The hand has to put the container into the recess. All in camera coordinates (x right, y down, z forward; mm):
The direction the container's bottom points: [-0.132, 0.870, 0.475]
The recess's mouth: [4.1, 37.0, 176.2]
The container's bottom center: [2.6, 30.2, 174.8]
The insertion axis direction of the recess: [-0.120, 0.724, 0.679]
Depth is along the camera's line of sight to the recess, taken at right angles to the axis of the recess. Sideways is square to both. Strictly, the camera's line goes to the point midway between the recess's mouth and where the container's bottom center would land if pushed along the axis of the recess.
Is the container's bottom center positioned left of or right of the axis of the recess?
Left
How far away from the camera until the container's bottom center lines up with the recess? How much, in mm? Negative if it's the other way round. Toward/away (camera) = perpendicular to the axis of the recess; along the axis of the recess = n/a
-3.1
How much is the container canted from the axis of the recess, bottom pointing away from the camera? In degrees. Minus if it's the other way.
-14
